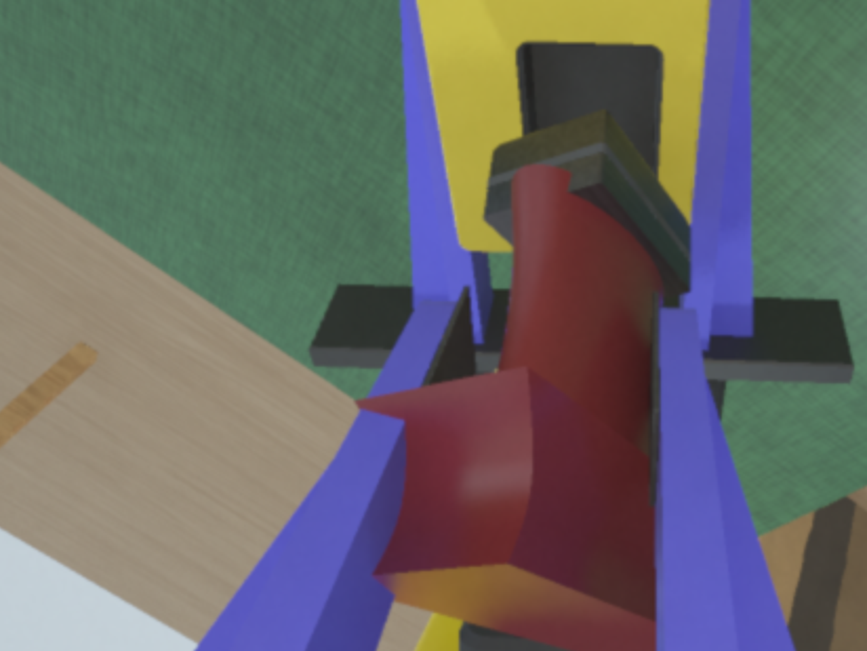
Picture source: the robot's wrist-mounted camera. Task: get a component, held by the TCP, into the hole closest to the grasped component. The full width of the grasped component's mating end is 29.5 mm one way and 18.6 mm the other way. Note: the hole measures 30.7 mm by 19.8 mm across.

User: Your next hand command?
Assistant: Tilt the component's tail end 15 degrees towards the camera, pivoting on its tip. Twist it 27 degrees clockwise, as seen from its tail end. Shift the component 1.7 mm left and 1.5 mm towards the camera. Then push it straight in.
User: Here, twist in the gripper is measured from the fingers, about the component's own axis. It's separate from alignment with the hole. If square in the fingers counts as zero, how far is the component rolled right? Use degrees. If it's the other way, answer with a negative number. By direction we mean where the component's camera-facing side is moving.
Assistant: -27
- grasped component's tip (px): (597, 184)
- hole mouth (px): (591, 139)
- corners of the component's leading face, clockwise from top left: (496, 144), (606, 108), (688, 220), (591, 245)
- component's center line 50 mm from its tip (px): (577, 508)
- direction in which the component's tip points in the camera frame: [0.03, -0.88, 0.47]
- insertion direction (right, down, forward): [0.03, -0.73, 0.68]
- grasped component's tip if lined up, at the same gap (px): (587, 175)
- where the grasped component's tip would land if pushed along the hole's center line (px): (601, 148)
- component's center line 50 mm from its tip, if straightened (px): (573, 459)
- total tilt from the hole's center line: 15 degrees
